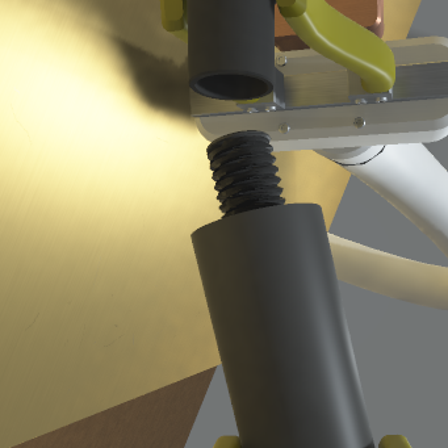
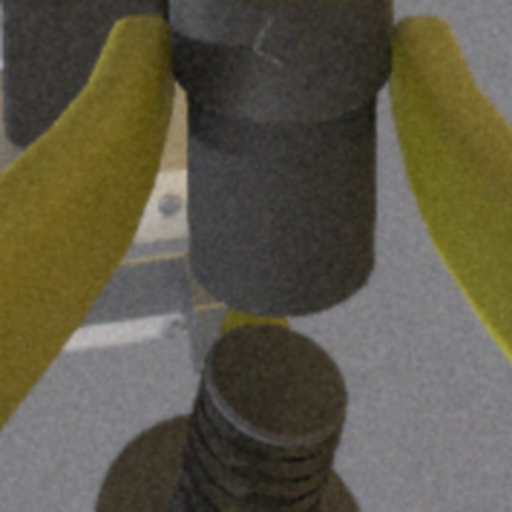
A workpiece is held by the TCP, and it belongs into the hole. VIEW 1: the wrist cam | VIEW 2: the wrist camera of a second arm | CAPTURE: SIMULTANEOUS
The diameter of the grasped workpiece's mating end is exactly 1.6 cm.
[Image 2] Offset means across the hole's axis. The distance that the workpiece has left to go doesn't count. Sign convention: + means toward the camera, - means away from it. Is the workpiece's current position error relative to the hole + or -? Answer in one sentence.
The error is +.

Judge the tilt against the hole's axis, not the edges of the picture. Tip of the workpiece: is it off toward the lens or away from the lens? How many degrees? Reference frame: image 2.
Toward the lens, 2°

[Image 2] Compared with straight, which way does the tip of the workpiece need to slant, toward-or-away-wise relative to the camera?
Away from the camera

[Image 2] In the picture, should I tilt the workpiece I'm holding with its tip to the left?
Yes

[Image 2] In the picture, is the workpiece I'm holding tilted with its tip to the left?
No

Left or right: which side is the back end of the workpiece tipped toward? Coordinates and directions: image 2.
Left
